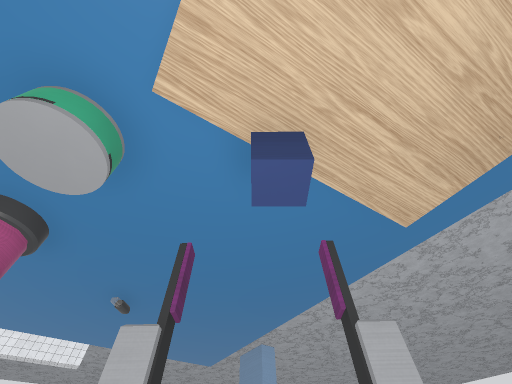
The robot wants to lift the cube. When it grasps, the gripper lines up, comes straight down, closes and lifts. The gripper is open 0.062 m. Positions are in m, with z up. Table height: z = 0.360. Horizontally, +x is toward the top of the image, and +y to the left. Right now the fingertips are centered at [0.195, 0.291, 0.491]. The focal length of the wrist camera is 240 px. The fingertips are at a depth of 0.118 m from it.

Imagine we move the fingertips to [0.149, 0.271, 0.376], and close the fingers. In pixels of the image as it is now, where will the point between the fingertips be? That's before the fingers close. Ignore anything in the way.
[275, 182]

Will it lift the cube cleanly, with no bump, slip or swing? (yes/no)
yes
